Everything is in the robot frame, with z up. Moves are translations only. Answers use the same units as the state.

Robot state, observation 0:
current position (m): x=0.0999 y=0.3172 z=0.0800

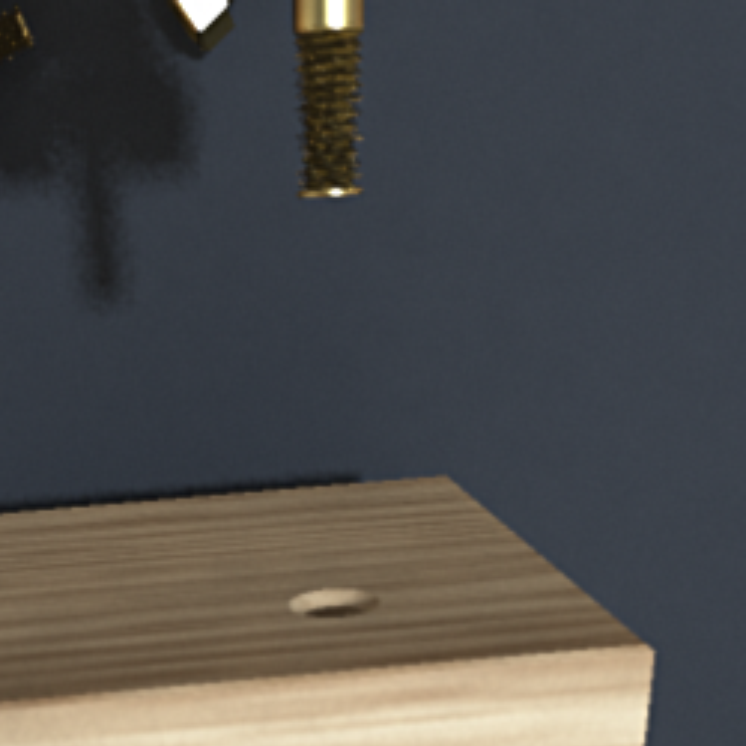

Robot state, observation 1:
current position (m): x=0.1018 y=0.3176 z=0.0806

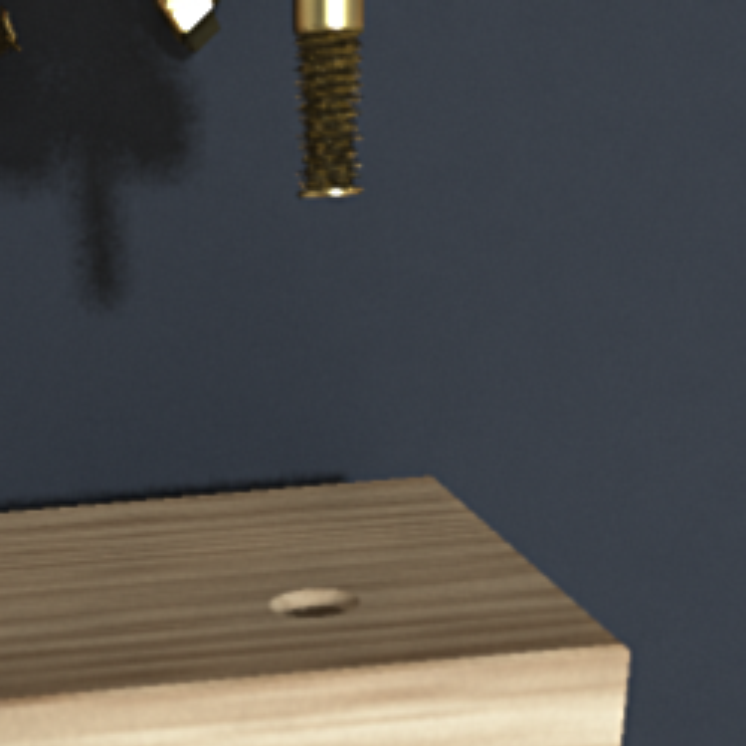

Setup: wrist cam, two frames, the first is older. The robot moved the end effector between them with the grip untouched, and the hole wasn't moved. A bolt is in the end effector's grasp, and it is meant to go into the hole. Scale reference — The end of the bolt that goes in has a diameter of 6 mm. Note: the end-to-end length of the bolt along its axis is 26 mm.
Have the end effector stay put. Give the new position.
x=0.1018 y=0.3176 z=0.0806
